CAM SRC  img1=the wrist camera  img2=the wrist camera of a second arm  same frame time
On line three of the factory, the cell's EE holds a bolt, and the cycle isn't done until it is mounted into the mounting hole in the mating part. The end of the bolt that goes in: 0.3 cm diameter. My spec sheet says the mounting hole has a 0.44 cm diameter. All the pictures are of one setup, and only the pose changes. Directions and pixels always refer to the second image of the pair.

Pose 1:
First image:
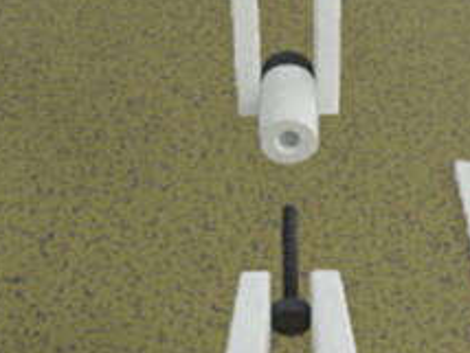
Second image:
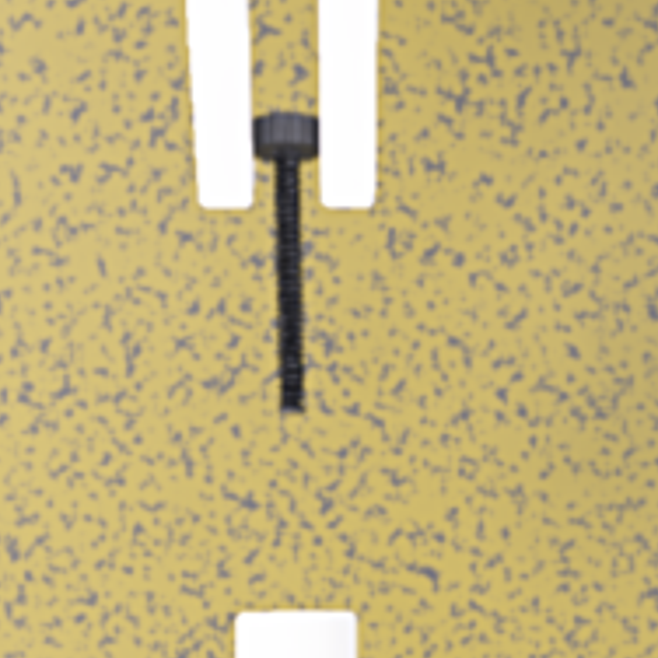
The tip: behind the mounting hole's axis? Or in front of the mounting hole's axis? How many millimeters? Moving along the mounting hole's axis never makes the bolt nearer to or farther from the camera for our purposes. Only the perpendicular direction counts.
0 mm

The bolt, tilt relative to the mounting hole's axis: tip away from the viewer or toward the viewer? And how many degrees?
0 degrees

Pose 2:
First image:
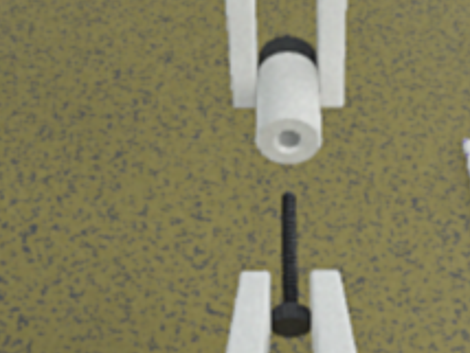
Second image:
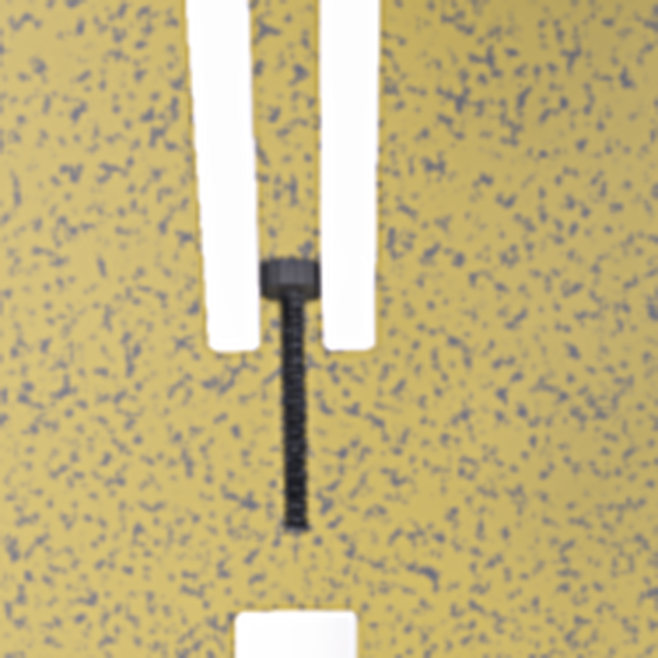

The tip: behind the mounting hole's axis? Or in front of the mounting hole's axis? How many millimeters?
6 mm behind

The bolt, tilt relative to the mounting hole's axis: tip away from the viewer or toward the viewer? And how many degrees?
5 degrees toward

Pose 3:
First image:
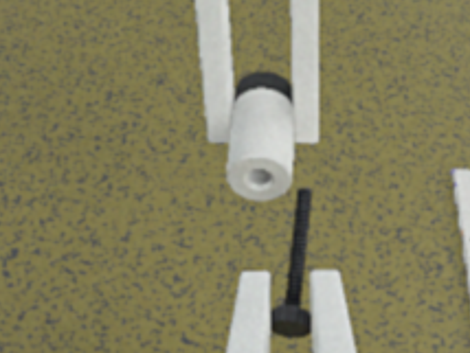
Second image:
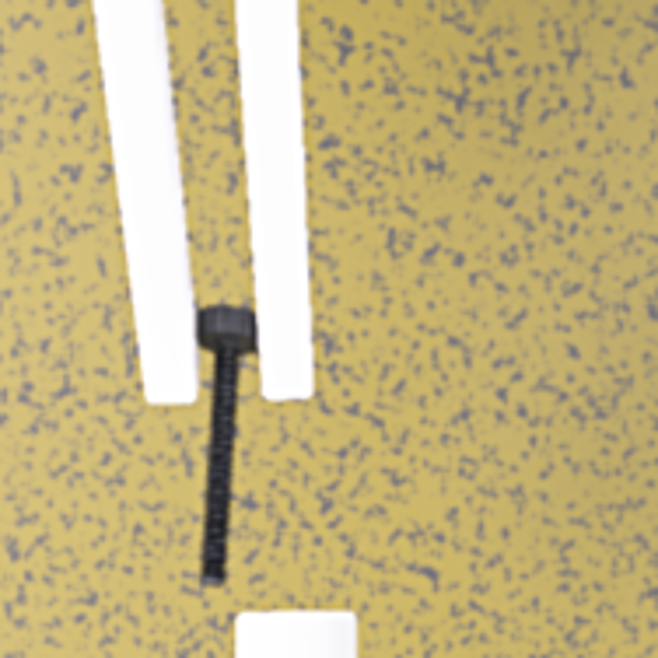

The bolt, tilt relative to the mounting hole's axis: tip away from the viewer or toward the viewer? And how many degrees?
10 degrees toward

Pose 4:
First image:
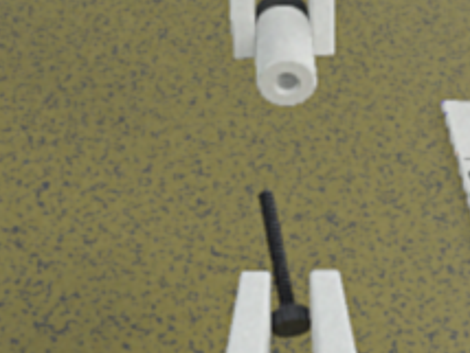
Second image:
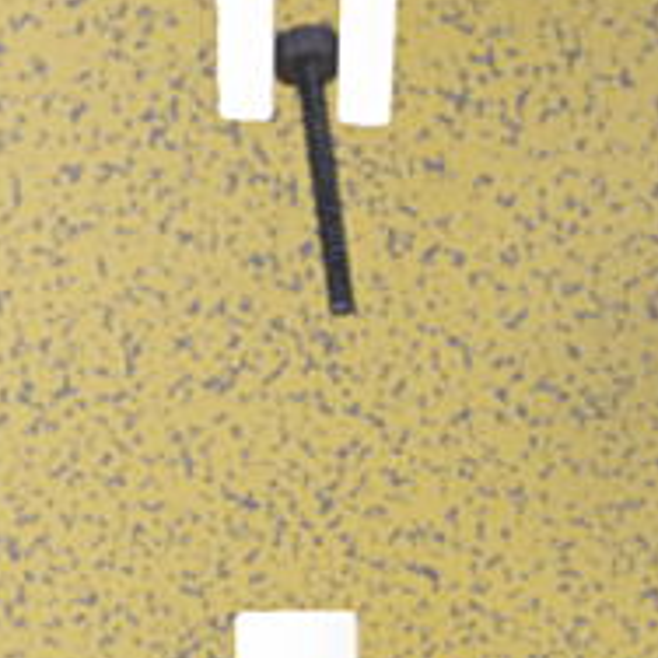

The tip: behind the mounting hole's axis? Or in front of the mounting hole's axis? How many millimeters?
1 mm behind

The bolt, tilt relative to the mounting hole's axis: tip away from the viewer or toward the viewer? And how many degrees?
10 degrees toward

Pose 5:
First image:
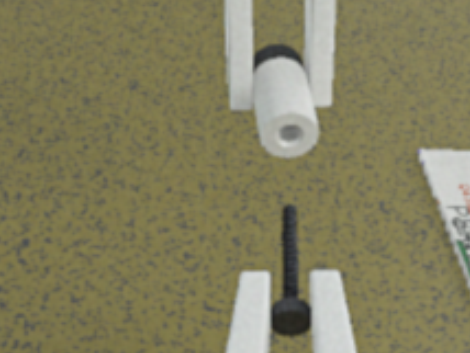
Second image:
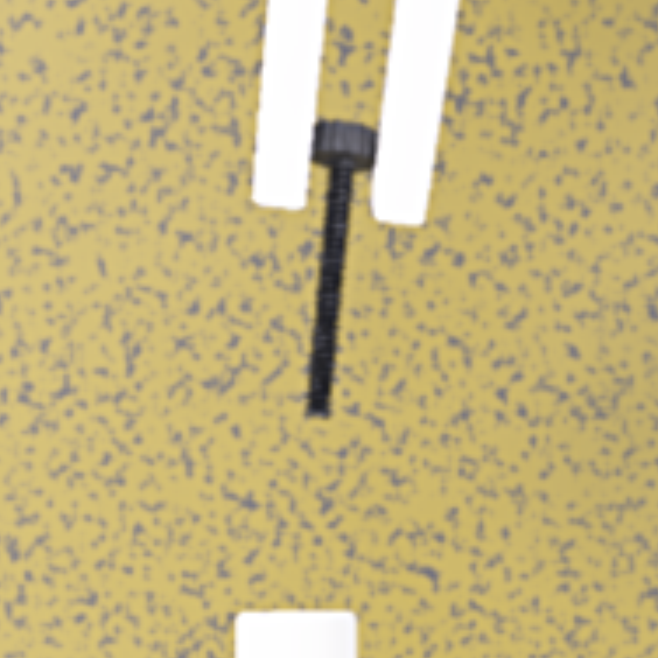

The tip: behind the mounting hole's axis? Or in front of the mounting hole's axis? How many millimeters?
2 mm behind
